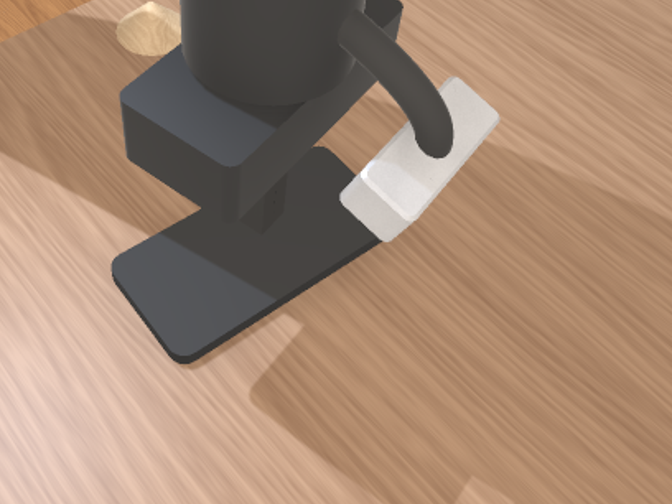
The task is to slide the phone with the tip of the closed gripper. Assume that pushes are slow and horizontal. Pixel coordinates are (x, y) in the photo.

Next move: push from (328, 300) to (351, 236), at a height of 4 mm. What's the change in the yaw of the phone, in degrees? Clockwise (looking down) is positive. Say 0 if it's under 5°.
-13

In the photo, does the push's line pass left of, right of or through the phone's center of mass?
Right of it

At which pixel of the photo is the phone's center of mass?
(257, 245)

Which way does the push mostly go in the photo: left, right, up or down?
up
